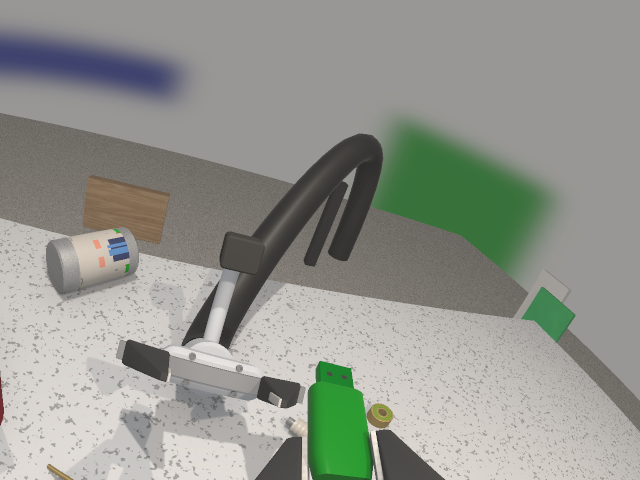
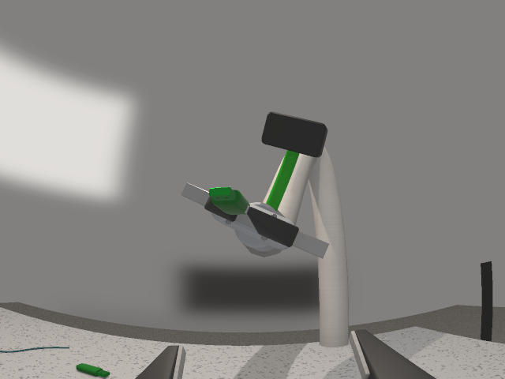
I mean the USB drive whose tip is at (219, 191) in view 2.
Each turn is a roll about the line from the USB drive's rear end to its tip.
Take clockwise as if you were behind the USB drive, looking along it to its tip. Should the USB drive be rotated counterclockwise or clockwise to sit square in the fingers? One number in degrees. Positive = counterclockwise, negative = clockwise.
+25

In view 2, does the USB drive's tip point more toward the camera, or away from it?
toward

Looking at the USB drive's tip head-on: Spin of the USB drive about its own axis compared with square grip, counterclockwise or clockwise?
counterclockwise

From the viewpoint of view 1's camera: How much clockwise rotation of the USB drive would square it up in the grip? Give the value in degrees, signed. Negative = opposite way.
-25

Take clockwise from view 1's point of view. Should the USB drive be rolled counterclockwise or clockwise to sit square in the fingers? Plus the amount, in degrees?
counterclockwise, 25 degrees
